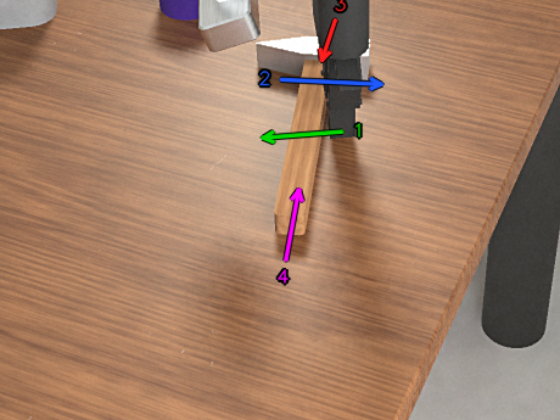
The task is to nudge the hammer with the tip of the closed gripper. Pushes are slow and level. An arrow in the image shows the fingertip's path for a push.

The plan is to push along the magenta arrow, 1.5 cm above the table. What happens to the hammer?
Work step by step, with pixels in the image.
The push goes from (286, 259) to (298, 190).
In the image, it goes mostly up.
The center of mass is at (321, 66).
The push's line passes through the center of mass.
Pushing up, through the center of mass, slides it with almost no turn.
Answer: It slides along with almost no turn.
